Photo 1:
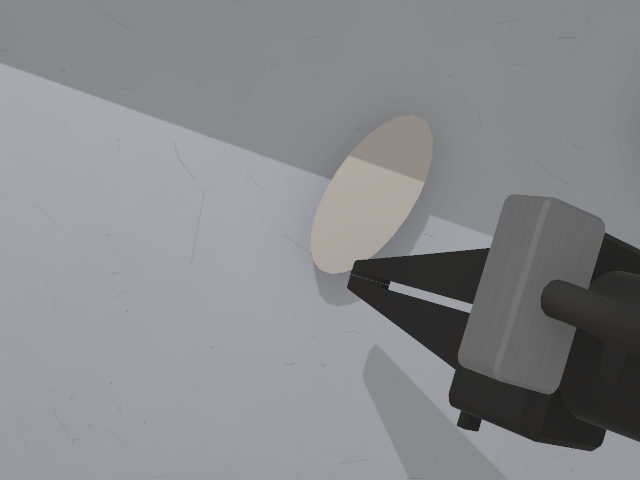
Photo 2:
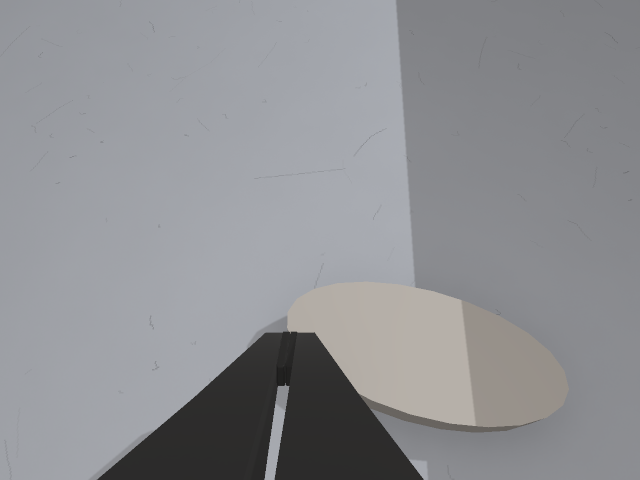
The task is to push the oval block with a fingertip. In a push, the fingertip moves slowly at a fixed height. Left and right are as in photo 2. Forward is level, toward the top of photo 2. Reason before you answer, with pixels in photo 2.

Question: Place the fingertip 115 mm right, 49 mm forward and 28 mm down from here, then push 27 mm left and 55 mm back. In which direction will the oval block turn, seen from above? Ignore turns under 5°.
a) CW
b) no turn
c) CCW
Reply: Center of mass: [419, 354]
Path: [551, 253] to [514, 375]
Looking along the push, its line passes 37 mm left of the center of mass.
Pushing on the left turns it clockwise.
Answer: a
